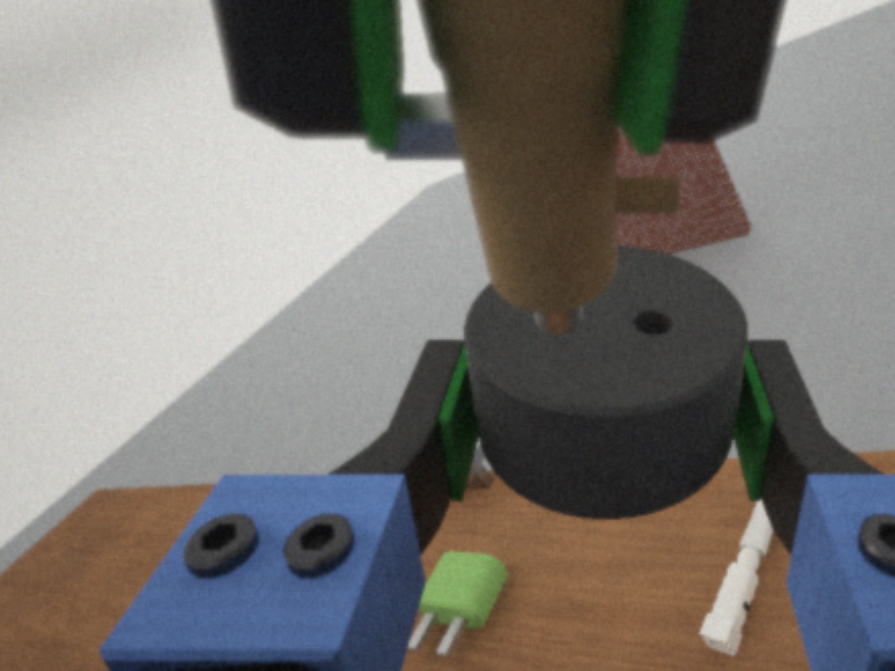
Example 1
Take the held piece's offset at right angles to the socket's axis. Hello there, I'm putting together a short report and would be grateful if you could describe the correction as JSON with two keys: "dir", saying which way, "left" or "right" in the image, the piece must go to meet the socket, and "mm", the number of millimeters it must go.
{"dir": "right", "mm": 9.2}
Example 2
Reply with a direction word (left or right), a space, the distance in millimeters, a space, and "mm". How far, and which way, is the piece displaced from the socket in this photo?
left 9.2 mm
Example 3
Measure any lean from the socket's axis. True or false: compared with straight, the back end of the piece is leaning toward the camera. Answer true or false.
true
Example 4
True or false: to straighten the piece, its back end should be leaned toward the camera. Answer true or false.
false
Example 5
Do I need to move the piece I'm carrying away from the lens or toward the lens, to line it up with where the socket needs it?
I need to move it away from the lens.
